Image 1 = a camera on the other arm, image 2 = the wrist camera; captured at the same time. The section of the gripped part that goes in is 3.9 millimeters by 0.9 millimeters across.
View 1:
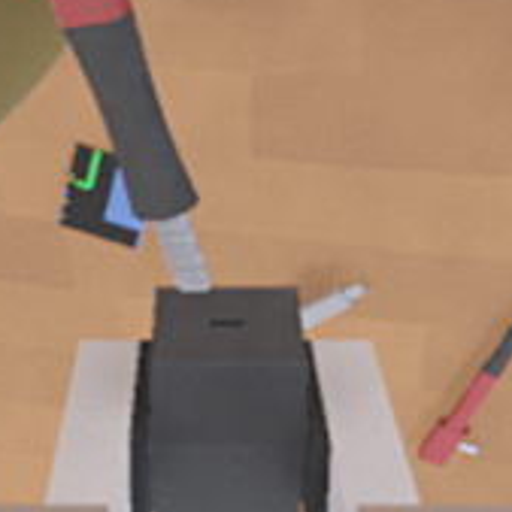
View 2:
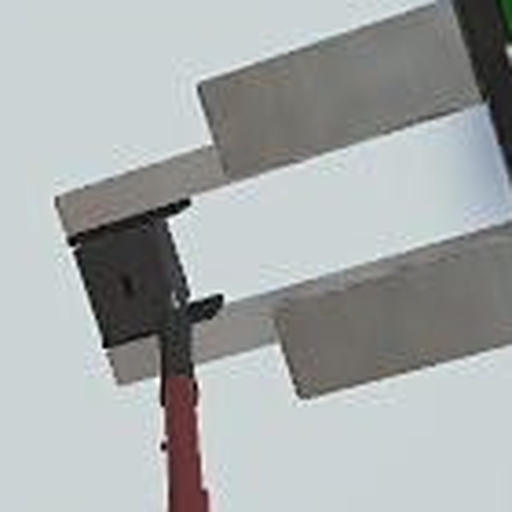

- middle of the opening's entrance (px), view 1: (227, 321)
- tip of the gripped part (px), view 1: (195, 288)
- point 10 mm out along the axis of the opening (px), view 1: (228, 248)
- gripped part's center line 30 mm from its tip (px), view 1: (102, 30)
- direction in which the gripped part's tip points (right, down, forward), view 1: [0.29, 0.88, 0.39]
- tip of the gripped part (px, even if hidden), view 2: (172, 301)
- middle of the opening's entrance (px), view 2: (127, 285)
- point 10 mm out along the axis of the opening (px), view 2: (121, 294)
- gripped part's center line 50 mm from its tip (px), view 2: (183, 466)
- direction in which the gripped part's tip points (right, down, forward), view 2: [0.00, -0.39, 0.92]
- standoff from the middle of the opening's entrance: 10.3 mm
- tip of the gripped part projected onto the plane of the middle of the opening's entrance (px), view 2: (176, 292)
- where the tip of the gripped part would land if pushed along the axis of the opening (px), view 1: (195, 366)
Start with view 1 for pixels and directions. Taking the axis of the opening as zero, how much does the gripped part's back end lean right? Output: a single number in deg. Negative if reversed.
-16.6
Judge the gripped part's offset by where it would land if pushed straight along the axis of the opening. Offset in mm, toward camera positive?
7.7 mm
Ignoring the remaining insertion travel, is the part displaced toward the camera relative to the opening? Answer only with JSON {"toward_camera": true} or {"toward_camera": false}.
{"toward_camera": true}
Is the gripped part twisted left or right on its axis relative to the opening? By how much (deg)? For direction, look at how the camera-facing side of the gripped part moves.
Hard to tell from this view: somewhere between 33.0 degrees left and 0.0 degrees. I'd look again from closer, or from another side.
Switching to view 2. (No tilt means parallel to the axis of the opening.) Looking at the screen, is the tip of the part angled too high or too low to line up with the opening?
Too high
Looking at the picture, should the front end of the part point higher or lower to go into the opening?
lower
